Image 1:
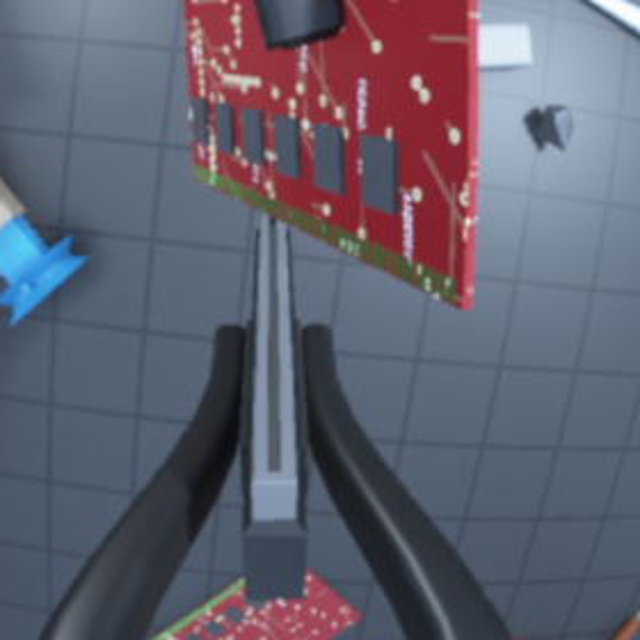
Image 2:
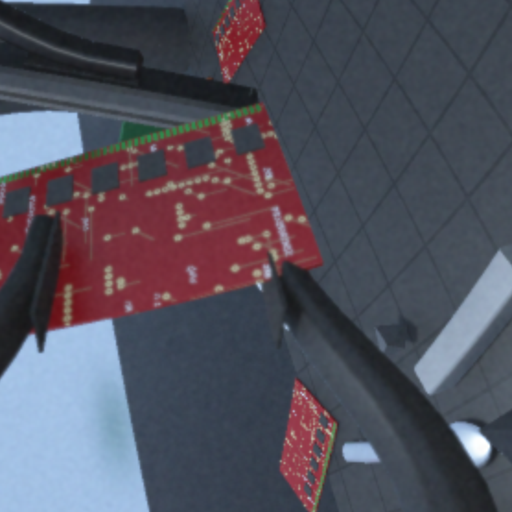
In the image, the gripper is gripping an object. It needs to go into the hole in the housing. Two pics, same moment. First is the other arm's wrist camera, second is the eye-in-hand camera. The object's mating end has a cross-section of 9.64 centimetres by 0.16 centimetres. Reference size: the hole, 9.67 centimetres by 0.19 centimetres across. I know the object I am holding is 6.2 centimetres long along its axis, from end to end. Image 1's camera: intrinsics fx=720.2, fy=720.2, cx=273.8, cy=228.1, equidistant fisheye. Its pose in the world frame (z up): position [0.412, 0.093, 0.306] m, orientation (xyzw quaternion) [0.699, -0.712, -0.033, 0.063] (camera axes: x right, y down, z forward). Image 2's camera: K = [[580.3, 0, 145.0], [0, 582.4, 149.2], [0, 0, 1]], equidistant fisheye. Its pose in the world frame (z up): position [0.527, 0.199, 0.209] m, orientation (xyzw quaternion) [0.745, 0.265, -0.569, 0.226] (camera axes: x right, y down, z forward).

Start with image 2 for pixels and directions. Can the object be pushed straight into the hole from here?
No. Swing the object's back end 7° to the left and 2° further from the camera, pivoting on its leading end. Turn it 27° clockwise, as seen from its back end. Shift the object 3.9 mm to the left and 3.6 mm nearer to the camera. Then guide it straight in.

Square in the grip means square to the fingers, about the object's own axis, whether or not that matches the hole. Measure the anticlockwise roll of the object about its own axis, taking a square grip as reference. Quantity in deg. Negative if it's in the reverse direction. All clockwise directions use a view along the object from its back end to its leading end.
+15

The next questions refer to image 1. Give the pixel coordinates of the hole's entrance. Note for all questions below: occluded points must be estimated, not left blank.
(273, 296)

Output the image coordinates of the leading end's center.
(292, 225)

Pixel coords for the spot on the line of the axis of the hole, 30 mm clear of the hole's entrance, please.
(272, 142)

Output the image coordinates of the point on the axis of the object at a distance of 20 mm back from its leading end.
(288, 117)

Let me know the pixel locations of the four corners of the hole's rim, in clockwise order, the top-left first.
(269, 206), (276, 206), (281, 461), (266, 461)

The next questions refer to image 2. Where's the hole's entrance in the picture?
(104, 110)

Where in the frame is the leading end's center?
(111, 146)

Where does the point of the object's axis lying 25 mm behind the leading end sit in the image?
(113, 203)

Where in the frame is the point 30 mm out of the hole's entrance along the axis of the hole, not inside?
(93, 173)

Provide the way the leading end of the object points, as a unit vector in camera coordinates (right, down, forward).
[-0.07, -0.62, 0.78]

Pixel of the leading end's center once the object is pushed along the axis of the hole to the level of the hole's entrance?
(115, 121)

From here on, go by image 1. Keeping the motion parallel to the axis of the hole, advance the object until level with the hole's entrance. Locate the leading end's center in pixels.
(291, 286)

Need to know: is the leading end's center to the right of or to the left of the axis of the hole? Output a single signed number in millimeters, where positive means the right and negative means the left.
+3.5

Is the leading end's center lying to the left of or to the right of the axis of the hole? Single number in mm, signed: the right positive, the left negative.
+3.5
